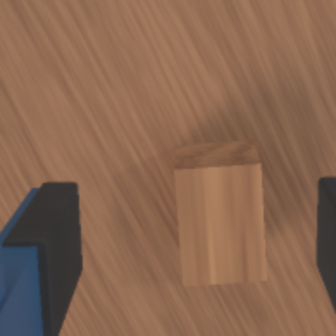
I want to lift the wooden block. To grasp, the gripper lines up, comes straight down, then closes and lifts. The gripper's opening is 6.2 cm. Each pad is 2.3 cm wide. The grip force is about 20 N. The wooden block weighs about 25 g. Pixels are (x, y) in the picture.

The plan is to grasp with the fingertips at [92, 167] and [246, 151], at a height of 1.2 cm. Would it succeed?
No.
